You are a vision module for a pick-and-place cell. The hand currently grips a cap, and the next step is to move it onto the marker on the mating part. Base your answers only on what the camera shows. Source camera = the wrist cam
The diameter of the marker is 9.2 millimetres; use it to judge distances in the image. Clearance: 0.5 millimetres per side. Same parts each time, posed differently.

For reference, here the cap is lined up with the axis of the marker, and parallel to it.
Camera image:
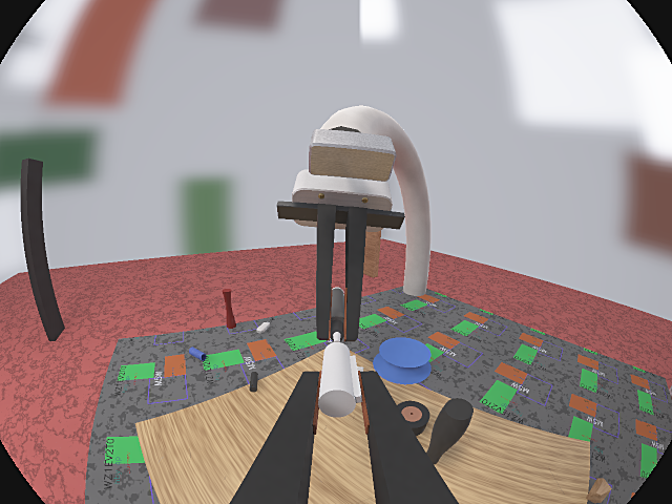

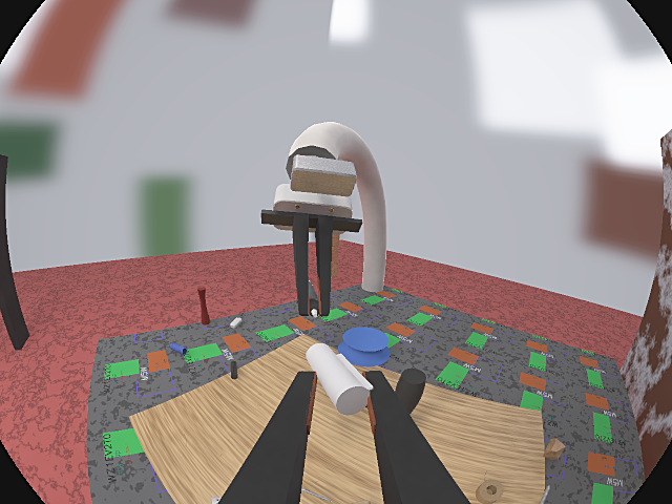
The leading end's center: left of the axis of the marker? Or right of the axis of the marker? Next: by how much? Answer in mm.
4.0 mm left

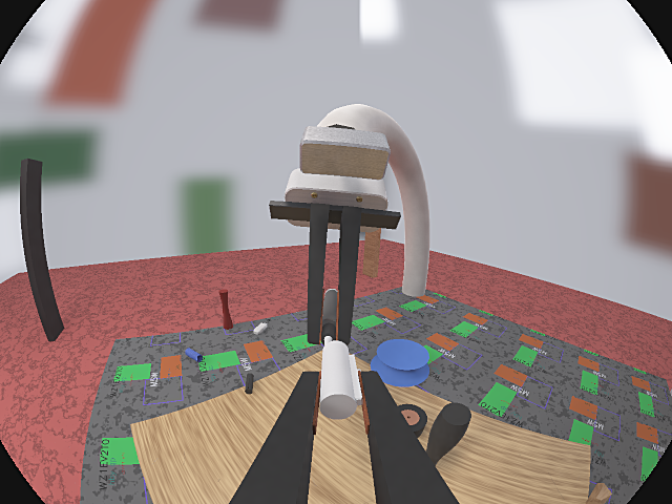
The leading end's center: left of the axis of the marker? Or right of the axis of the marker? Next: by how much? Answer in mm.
4.1 mm right
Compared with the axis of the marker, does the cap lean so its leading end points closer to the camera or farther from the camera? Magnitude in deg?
3 deg closer
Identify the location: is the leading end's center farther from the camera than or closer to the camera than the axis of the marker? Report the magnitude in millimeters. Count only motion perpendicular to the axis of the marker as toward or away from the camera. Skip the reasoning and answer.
1.7 mm closer

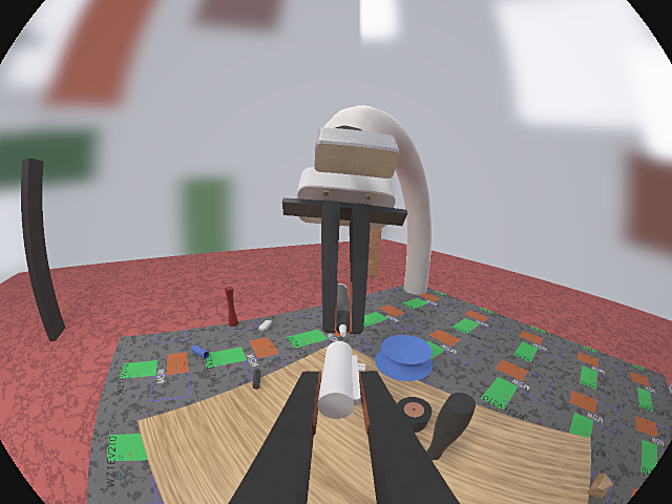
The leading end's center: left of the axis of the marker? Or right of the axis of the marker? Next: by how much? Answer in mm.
2.5 mm left
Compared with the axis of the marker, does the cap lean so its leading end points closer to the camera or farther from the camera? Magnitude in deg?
2 deg closer
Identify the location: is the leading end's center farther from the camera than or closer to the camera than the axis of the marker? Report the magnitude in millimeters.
2.4 mm farther
